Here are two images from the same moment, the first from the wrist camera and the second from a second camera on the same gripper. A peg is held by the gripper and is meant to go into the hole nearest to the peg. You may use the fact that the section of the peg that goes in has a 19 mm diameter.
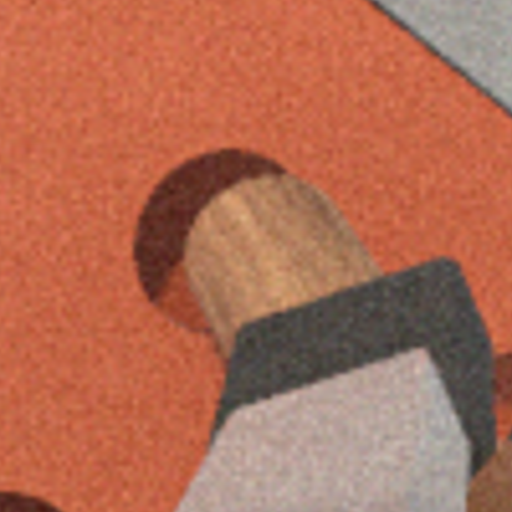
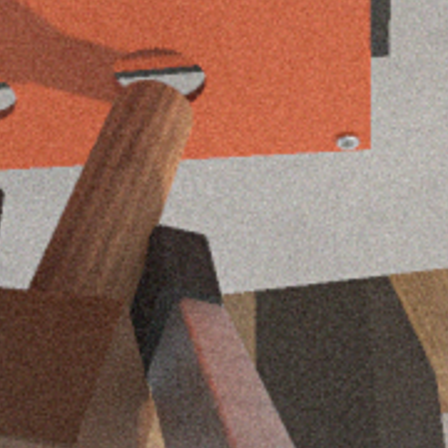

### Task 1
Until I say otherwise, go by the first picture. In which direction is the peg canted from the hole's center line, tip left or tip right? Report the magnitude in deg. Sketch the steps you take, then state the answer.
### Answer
Tip at (265, 250)
10 mm back along its center line: (292, 294)
If it were straight, that would be at (297, 270)
The difference has a component of 4.9 px left
At about 8.63 px/mm, that's 4.9 / 8.63 = 0.6 mm
Its back end leans asin(0.6 / 10) = 3° that way, so its tip points right
Final answer: 3° right
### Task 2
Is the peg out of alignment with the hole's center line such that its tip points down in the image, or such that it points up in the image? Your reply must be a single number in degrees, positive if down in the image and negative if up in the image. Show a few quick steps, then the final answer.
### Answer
Tip at (265, 250)
10 mm back along its center line: (292, 294)
If it were straight, that would be at (297, 270)
The difference has a component of 24.2 px down in the image
At about 8.84 px/mm, that's 24.2 / 8.84 = 2.7 mm
Its back end leans asin(2.7 / 10) = 16° that way, so its tip points up in the image
Final answer: -16
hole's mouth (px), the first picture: (227, 243)
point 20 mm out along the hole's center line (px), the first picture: (288, 283)
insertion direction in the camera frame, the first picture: [-0.45, -0.24, 0.86]
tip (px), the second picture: (153, 112)
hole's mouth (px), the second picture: (157, 80)
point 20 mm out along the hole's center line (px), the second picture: (151, 148)
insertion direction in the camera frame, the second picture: [0.12, -0.80, 0.58]
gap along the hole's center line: 8.3 mm
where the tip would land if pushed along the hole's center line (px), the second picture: (155, 85)
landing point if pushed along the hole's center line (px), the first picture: (241, 235)
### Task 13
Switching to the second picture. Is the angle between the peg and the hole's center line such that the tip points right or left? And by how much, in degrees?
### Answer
11° right
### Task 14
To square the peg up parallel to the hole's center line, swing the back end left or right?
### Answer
right
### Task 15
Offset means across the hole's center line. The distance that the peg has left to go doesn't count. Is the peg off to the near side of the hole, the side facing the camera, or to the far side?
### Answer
far
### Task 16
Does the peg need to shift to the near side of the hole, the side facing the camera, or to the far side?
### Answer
near
